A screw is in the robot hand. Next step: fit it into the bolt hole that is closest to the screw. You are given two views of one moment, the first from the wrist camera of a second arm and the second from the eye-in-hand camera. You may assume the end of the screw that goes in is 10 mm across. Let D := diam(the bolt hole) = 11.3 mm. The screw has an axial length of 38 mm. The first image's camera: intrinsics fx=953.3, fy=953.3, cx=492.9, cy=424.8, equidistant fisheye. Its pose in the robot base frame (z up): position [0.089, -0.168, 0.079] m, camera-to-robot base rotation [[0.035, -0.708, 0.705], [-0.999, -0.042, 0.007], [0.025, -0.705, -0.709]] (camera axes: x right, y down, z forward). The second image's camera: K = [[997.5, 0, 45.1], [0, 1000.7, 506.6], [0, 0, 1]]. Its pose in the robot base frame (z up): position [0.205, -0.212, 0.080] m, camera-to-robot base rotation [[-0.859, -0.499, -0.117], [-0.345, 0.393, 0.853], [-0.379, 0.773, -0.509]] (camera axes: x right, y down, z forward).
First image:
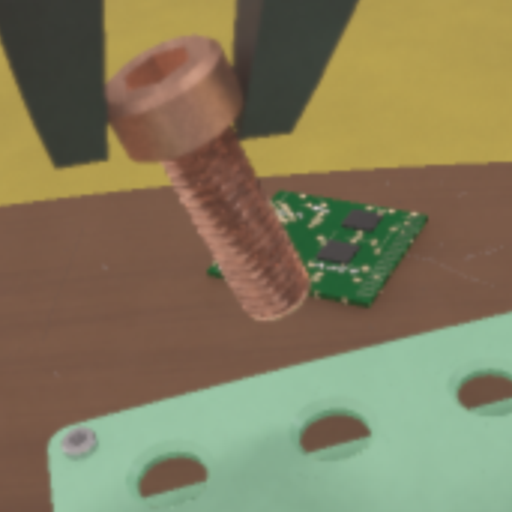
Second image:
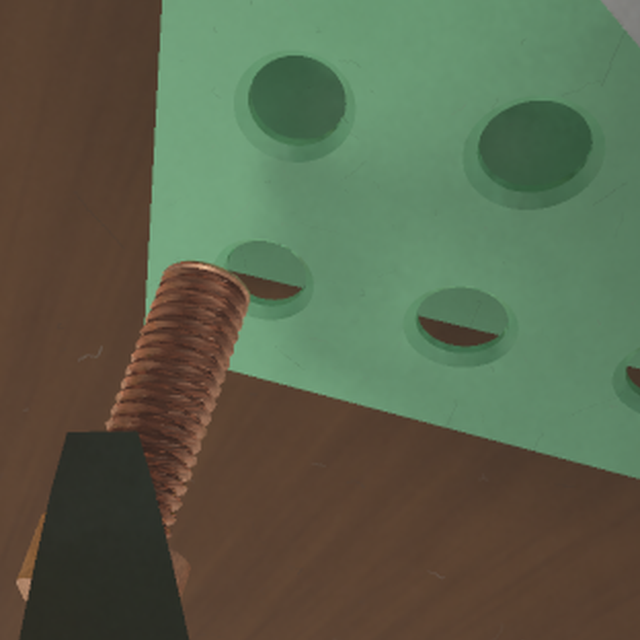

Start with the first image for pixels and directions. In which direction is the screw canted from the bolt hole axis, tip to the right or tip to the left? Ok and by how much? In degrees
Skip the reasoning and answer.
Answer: 16 deg right
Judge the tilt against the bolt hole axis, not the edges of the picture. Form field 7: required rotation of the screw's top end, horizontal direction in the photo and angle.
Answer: Right, 16°
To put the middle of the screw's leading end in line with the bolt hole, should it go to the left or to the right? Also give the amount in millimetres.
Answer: 5.3 mm right
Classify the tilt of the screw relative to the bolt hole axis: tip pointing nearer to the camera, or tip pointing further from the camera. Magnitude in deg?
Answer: 3 deg further
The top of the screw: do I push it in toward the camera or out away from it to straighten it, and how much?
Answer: Out away from the camera, 3 degrees
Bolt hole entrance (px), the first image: (334, 428)
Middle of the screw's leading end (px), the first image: (278, 296)
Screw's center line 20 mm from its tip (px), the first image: (217, 184)
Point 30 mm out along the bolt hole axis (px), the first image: (314, 268)
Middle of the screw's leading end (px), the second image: (207, 286)
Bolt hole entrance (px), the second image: (293, 108)
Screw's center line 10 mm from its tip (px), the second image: (177, 368)
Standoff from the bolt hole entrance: 25.5 mm
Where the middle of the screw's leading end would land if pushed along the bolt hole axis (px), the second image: (270, 144)
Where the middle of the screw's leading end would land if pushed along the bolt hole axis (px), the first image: (299, 428)
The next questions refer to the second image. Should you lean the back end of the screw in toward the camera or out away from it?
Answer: toward
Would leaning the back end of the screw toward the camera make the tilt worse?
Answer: No
